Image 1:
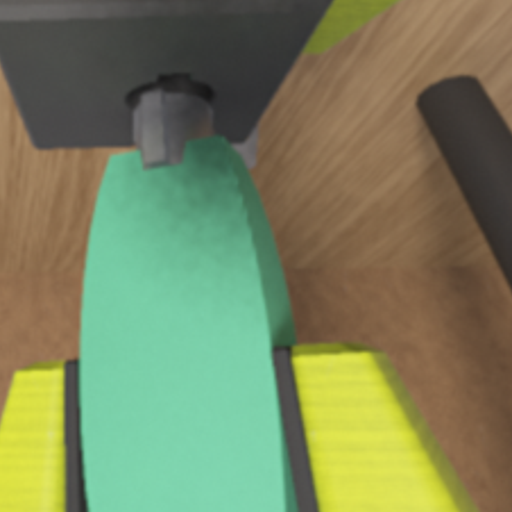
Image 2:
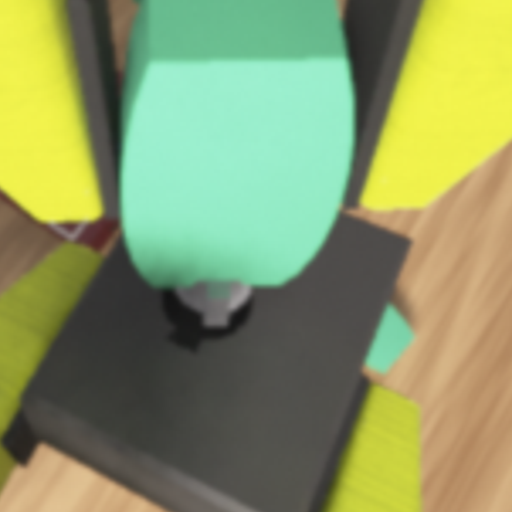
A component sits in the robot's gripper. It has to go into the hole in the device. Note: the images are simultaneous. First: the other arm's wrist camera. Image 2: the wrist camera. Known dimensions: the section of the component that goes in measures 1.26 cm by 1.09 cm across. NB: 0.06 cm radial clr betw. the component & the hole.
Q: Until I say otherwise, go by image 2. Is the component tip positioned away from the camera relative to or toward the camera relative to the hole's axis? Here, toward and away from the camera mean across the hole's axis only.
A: away
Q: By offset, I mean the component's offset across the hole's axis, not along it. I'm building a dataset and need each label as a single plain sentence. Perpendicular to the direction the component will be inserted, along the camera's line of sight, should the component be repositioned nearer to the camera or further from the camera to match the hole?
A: It should be repositioned nearer to the camera.
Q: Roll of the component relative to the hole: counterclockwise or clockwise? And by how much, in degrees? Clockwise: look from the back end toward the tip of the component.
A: counterclockwise, 28°
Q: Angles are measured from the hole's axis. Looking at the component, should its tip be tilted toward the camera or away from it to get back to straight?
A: toward
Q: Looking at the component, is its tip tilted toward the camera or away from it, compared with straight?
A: away
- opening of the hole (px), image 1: (170, 98)
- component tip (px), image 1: (172, 109)
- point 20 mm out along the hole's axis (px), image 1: (184, 253)
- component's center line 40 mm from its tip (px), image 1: (196, 467)
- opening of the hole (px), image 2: (207, 295)
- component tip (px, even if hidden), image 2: (212, 276)
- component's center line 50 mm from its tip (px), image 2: (242, 34)
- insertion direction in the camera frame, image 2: [0.01, 0.56, 0.83]
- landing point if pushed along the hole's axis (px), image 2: (212, 278)
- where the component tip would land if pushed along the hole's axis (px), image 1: (172, 106)
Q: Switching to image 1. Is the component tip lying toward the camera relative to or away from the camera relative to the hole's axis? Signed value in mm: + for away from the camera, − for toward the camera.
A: 2.7
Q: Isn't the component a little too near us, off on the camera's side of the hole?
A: No
